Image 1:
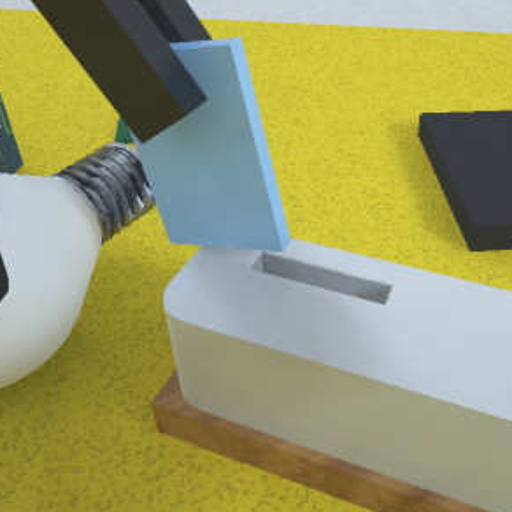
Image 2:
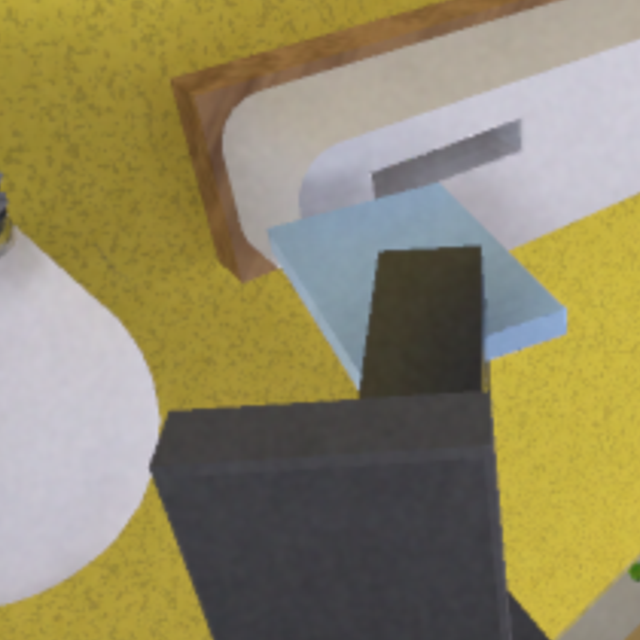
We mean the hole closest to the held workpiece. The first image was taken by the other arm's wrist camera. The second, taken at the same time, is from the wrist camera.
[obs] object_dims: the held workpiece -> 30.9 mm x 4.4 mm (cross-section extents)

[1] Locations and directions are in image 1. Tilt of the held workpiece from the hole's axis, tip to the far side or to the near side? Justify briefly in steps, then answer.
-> If it were straight, the held workpiece would be seen about 53° from end-on
It's seen about 60° from end-on
Its rear end leans 60 - 53 = 7° to the far side, so its tip points to the near side
Answer: Near side
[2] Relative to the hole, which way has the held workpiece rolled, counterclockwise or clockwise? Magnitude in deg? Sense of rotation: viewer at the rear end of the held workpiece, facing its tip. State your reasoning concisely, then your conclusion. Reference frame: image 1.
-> Across its tip, its midline runs from (175, 238) to (287, 247)
Matched to the hole, that would run from (175, 238) to (287, 247)
So it's rolled about 0°
Answer: 0°
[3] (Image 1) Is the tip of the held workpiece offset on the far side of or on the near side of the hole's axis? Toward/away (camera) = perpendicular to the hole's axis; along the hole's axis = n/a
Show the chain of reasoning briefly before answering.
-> Image 1: tip at (229, 242), hole at (319, 276)
Image 2: tip at (356, 215), hole at (451, 161)
Let g be the gap along the axis, d the offset away from image 1's camera, and s the offset to the right in image 1
s ≈ -20.7 mm
In image 1 it looks 7.9 mm out along the axis: 0.75 g + 0.65 d + 0.06 s = 7.9
In image 2 it looks -9.6 mm out along the axis: 0.65 g - 0.71 d + 0.27 s = -9.6
Solving: g = 4.1 mm, d = 9.4 mm
Answer: Far side
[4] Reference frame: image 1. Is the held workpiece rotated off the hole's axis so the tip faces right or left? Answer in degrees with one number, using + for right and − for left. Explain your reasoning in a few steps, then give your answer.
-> Tip at (229, 242)
30 mm back along its center line: (193, 125)
If it were straight, that would be at (216, 128)
The difference has a component of 24.5 px left
At about 4.82 px/mm, that's 24.5 / 4.82 = 5.1 mm
Its rear end leans asin(5.1 / 30) = 10° that way, so its tip points right
Answer: 10
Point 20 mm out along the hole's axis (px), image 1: (319, 204)
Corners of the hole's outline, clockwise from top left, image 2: (372, 173), (520, 119), (522, 150), (377, 206)
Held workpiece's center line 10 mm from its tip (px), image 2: (377, 240)
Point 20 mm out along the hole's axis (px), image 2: (517, 200)
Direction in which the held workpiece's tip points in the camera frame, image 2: [-0.47, -0.52, 0.72]
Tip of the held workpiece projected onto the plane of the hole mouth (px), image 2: (344, 207)
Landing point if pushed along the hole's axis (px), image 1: (230, 256)
